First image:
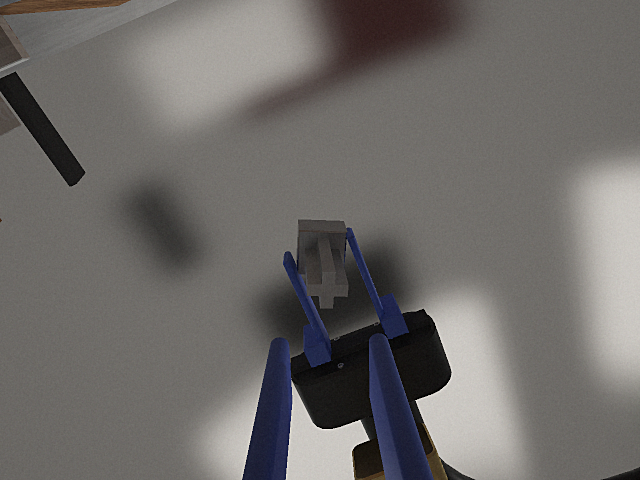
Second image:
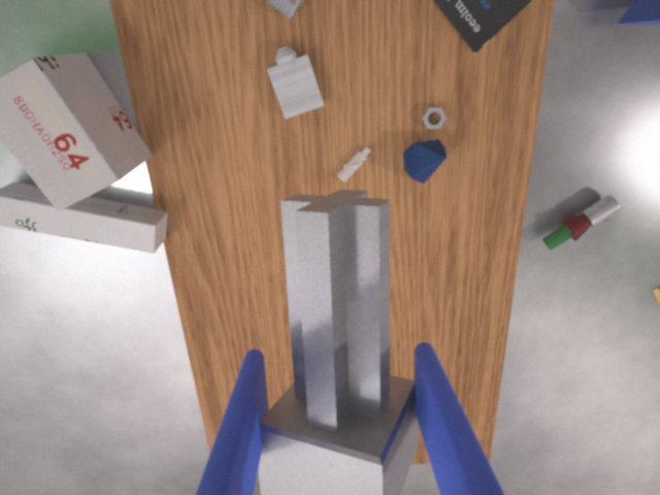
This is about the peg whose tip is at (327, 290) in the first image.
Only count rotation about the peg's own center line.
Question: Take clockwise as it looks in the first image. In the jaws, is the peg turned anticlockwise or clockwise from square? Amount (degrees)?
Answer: 25° clockwise

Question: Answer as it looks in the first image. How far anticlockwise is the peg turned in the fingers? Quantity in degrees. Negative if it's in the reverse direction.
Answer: -25
